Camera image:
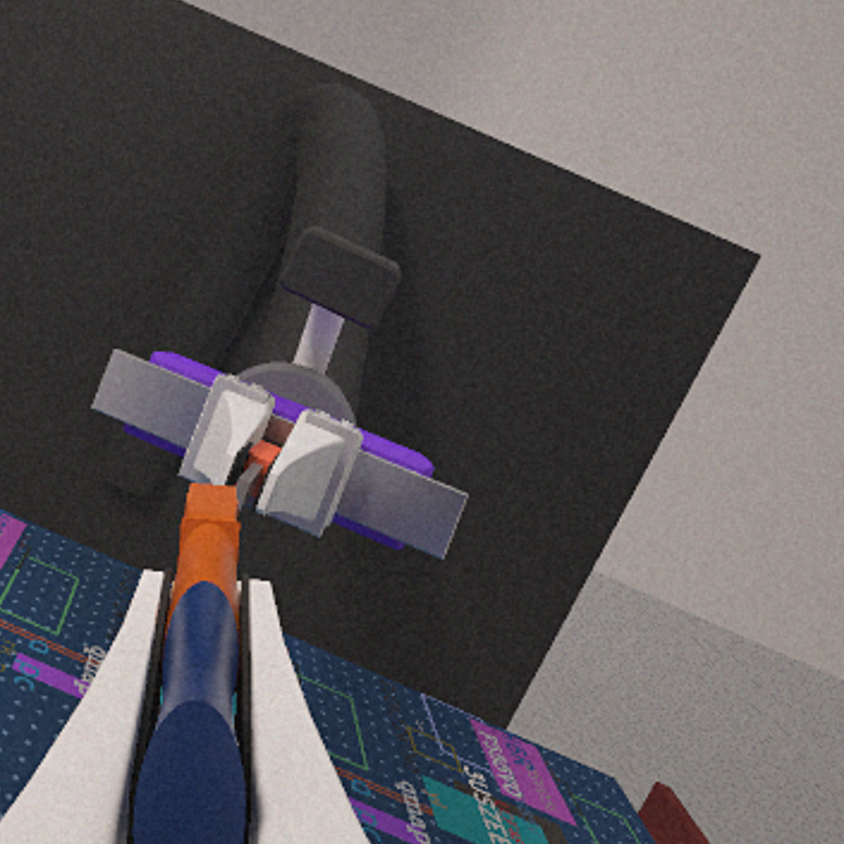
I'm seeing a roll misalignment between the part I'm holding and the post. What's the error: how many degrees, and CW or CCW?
17° CCW
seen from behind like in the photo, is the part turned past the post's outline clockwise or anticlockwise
anticlockwise
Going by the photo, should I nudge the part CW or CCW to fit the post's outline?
Nudge it 17° CW.
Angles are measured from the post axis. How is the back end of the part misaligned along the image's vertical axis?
Tilted down
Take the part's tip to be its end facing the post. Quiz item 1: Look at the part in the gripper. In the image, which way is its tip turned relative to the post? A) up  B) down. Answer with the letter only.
A
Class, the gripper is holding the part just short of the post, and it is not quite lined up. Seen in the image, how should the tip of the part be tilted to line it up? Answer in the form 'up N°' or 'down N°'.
down 2°
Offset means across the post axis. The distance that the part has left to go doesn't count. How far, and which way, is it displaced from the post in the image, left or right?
1.4 mm left
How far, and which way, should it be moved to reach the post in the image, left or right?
1.4 mm right
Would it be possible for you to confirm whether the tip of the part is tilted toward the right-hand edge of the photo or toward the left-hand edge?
It is tilted toward the left-hand edge.
